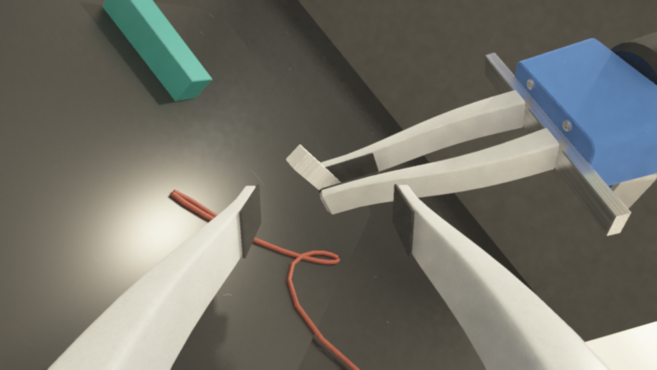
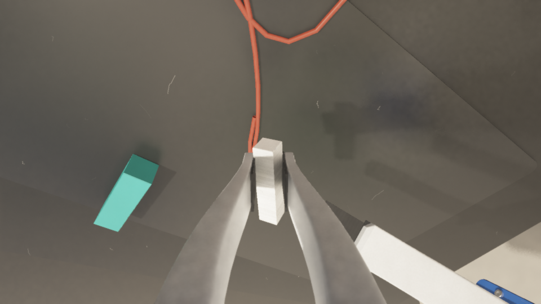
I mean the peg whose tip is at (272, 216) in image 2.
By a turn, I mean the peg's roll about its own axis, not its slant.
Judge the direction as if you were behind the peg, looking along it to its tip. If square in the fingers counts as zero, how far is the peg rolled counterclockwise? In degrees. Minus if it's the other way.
-26
